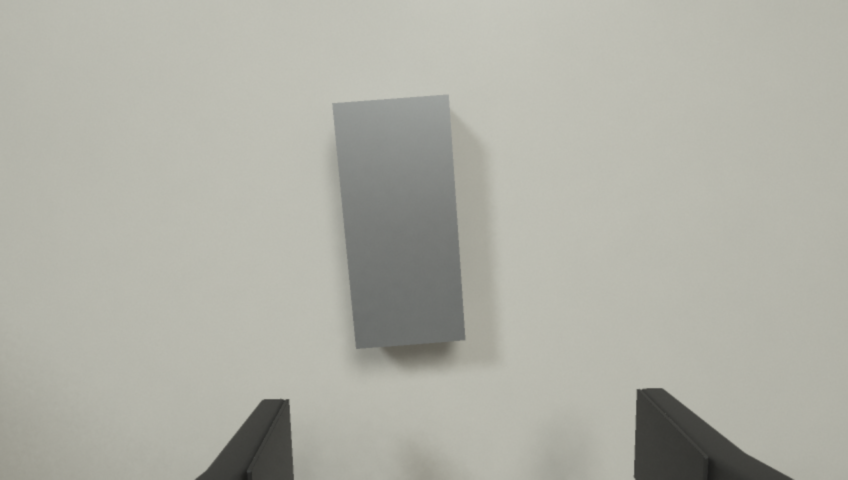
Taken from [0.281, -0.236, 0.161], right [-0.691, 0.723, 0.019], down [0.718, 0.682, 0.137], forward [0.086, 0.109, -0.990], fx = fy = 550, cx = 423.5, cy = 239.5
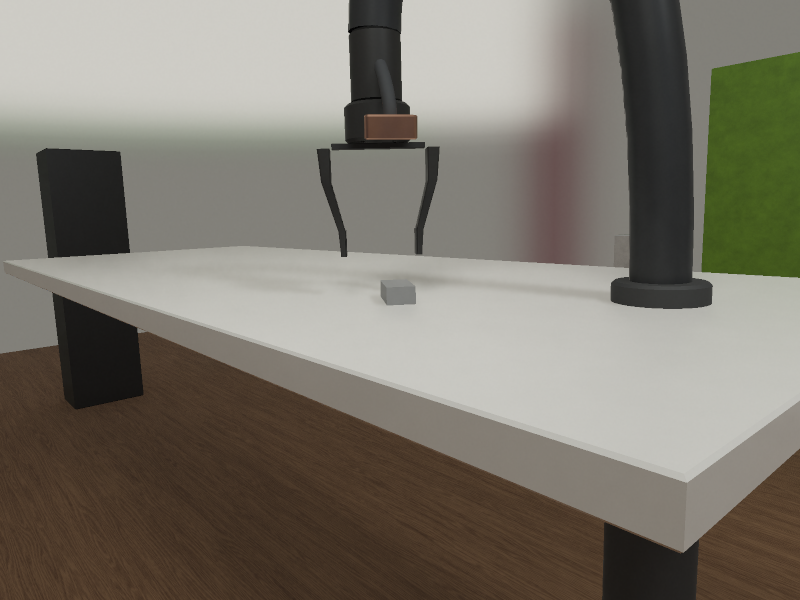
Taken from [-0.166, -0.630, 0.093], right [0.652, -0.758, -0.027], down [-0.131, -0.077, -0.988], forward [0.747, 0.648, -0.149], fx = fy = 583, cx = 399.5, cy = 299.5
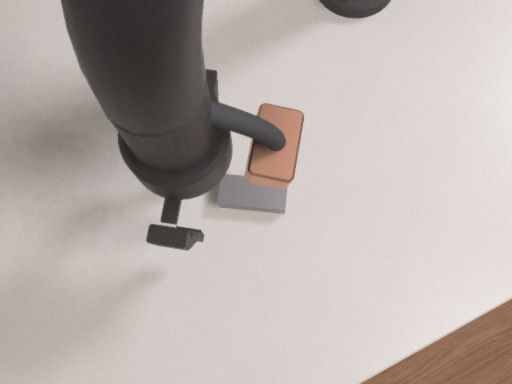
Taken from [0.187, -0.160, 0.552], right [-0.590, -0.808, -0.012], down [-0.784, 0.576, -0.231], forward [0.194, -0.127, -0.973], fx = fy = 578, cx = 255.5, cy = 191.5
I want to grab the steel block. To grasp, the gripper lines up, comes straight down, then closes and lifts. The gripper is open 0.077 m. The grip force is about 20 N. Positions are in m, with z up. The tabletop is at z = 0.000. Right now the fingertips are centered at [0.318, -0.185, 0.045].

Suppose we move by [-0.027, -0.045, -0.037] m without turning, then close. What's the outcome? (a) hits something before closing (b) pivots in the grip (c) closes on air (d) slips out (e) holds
e
